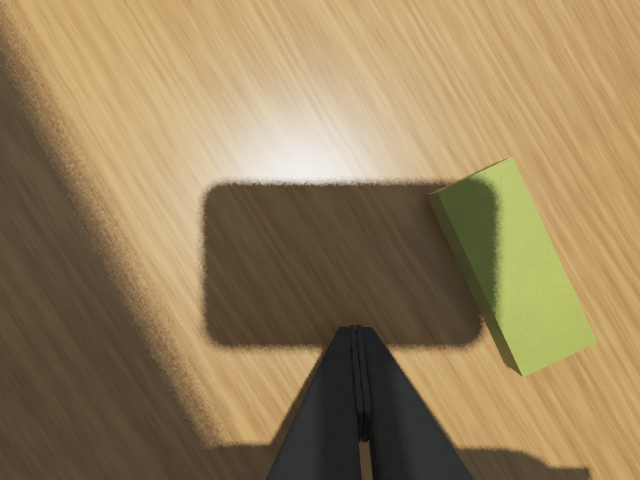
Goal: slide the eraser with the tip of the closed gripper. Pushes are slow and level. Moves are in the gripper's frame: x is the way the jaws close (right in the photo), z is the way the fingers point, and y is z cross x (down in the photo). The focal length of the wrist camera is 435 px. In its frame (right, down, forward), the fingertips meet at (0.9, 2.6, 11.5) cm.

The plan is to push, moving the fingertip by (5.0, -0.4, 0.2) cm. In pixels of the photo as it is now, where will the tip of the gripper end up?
(544, 323)

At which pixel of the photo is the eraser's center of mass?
(508, 265)

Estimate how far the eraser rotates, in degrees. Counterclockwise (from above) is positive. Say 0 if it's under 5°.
33
